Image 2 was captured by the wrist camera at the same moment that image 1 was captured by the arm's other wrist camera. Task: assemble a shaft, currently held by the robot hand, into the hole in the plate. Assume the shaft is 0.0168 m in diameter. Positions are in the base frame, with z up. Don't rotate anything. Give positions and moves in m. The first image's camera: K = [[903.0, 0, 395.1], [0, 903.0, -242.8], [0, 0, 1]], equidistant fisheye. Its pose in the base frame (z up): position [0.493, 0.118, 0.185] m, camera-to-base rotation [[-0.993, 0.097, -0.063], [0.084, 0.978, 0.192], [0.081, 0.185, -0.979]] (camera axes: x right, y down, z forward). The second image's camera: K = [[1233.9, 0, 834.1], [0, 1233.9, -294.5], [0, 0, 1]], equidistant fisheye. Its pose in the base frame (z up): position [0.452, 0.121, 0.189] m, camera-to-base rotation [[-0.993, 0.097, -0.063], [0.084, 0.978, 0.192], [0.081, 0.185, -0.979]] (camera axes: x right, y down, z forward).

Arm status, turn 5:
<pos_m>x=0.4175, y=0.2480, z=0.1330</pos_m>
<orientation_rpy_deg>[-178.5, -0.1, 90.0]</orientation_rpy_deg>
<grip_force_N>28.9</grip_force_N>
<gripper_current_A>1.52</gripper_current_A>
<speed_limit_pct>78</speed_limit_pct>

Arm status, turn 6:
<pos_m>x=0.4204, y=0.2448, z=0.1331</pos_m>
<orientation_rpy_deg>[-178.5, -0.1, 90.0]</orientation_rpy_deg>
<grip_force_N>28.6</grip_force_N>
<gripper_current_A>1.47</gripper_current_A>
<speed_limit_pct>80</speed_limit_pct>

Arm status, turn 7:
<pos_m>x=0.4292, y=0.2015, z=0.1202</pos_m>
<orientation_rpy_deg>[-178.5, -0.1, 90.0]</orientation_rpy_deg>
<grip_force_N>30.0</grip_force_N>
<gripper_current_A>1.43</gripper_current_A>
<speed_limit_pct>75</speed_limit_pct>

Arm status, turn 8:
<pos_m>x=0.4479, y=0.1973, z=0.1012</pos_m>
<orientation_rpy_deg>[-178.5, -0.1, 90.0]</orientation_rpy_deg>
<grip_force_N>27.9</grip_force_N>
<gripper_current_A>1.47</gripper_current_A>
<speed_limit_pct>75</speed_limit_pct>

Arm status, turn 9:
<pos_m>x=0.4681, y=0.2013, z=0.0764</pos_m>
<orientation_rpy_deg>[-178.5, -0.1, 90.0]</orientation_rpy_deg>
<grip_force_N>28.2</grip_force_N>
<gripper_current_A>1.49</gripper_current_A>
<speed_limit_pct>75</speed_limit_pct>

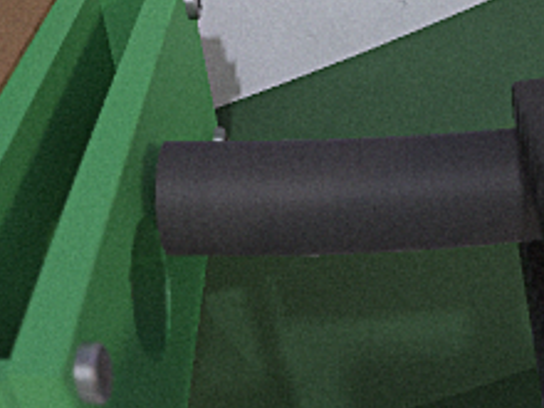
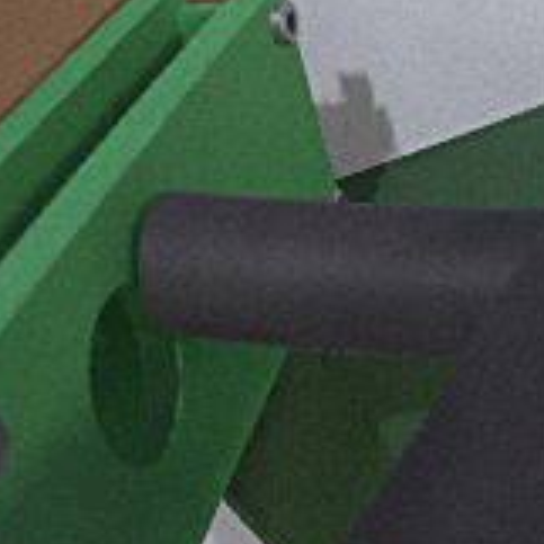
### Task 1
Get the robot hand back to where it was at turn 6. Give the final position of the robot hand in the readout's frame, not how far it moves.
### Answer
x=0.4204, y=0.2448, z=0.1331
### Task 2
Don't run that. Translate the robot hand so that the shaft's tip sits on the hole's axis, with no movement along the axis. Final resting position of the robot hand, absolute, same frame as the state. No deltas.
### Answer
x=0.4681, y=0.2085, z=0.0882
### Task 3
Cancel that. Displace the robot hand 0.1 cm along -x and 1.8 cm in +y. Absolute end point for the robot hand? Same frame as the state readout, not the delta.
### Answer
x=0.4671, y=0.2193, z=0.0764
